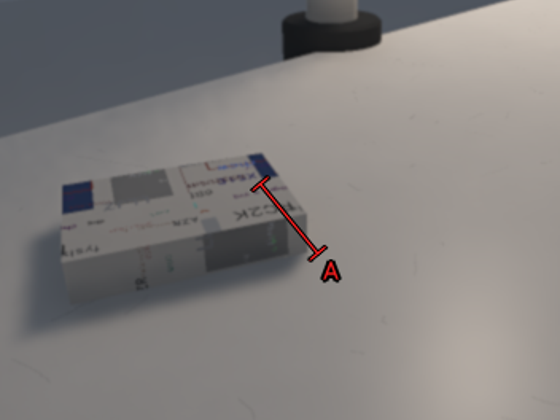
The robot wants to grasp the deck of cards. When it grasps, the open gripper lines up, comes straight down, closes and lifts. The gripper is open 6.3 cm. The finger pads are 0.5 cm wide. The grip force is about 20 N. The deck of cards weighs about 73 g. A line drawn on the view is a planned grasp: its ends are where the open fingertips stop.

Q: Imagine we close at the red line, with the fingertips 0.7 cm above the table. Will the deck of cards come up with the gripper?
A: No.
